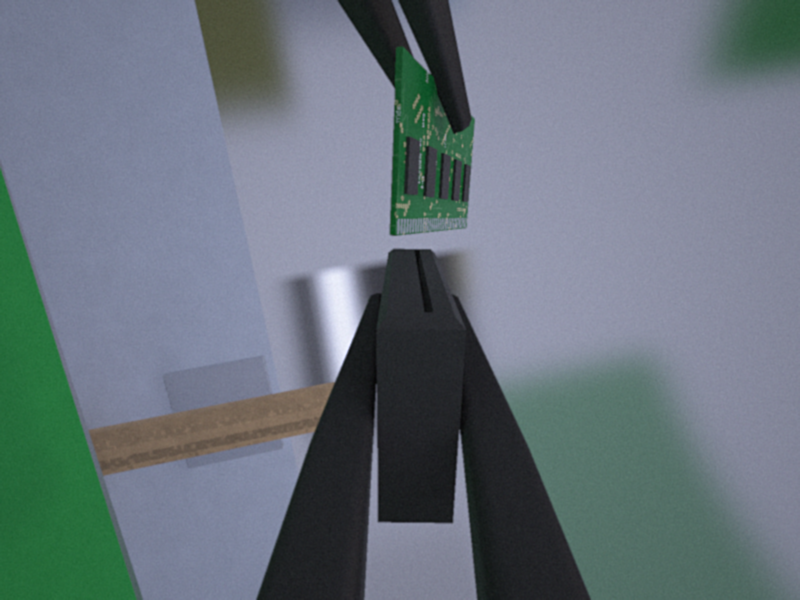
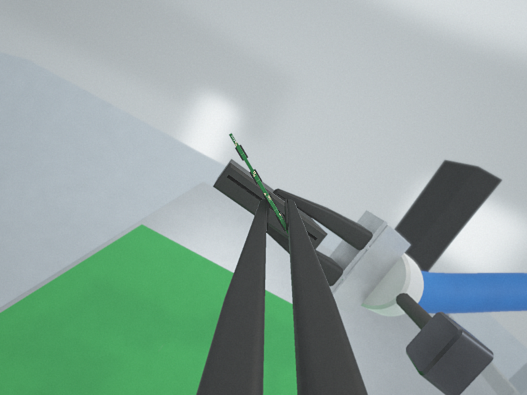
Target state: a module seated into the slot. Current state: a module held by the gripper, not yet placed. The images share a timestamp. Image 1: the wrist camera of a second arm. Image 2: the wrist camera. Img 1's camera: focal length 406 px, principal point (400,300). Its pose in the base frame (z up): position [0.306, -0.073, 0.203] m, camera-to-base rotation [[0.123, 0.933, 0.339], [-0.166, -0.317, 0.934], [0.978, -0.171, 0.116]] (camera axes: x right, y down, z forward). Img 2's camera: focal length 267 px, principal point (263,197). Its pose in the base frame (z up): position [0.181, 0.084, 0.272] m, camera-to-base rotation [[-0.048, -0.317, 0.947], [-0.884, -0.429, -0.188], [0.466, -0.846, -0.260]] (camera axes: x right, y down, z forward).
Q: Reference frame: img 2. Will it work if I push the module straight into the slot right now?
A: Not yet. Tilt the module's rear end 3° right and 5° down in the image, pivoting on its leading end. Twist it 23° counterclockwise, as seen from its rear end. Move the module 5.6 mm right and 11.0 mm down in the image. Then push it straight in.

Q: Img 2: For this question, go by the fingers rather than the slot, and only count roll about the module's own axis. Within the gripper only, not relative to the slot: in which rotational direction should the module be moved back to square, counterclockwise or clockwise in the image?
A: Clockwise

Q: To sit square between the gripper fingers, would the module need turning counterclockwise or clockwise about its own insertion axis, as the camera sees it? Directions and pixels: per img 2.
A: Clockwise
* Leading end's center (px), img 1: (437,231)
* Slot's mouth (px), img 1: (421,272)
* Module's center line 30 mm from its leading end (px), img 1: (443,131)
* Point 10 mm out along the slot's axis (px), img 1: (422,239)
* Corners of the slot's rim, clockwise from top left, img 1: (414,250), (419,250), (433,310), (424,310)
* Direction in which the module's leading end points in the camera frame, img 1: [-0.04, 0.97, 0.22]
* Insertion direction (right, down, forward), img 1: [-0.01, 0.95, 0.31]
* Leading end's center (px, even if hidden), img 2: (267,195)
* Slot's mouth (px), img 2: (273,209)
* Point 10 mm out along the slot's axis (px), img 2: (276,212)
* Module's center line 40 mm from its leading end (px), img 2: (272,205)
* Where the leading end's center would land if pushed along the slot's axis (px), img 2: (265,192)
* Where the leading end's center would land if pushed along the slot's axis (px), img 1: (436,264)
